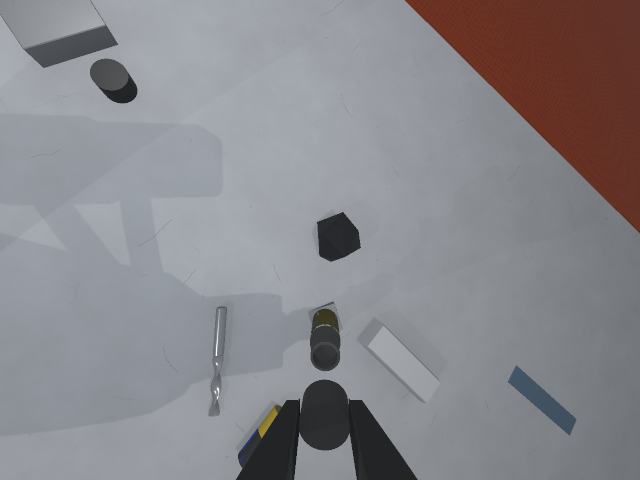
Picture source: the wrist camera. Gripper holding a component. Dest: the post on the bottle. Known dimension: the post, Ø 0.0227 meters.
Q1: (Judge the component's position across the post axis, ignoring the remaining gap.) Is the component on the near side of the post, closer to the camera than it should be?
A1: No
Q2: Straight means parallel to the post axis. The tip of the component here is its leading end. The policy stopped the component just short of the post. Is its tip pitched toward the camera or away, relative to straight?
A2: Its tip is pitched toward the camera.
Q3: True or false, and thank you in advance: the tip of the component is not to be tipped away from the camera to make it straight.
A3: False
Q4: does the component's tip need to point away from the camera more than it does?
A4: yes
